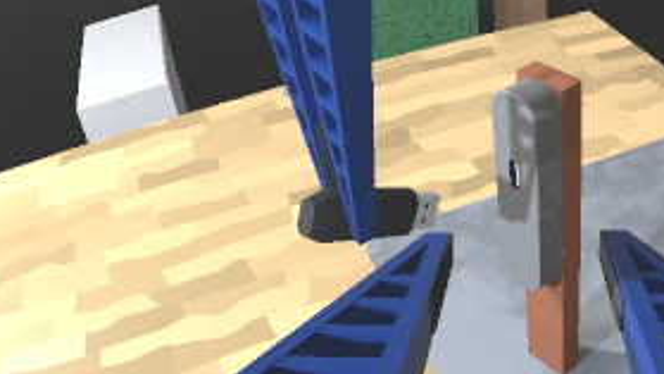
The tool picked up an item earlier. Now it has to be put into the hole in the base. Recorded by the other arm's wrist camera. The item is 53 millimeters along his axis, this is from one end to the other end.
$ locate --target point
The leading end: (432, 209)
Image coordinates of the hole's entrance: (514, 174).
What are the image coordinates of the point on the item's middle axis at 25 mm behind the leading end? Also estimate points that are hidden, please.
(376, 213)
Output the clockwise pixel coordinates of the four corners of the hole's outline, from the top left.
(508, 158), (517, 163), (519, 190), (510, 185)
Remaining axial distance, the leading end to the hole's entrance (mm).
38 mm
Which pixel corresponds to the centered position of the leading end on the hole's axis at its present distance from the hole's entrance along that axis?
(434, 222)
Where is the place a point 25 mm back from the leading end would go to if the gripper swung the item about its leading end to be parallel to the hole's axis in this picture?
(374, 243)
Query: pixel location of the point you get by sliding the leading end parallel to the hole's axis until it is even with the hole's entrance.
(513, 162)
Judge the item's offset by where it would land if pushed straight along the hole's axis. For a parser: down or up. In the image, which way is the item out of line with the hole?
up
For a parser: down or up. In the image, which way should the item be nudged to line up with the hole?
down
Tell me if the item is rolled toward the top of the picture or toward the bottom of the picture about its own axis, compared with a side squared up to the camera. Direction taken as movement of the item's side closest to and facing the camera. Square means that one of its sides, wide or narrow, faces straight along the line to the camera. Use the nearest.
Down
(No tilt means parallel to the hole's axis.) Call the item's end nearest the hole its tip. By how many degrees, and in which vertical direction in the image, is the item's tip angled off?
19° down
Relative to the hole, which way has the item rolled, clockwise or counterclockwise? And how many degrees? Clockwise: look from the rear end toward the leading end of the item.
Can't tell exactly from this view: probably between 10 degrees clockwise and 21 degrees counterclockwise. A closer look or another angle would help.
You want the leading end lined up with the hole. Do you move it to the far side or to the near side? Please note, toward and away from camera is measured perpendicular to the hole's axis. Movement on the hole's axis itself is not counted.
Far side
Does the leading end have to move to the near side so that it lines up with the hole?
No
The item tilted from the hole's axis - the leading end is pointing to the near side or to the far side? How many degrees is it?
19 degrees to the far side
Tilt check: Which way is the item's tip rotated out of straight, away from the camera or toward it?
The tip is rotated 19° away from the camera.
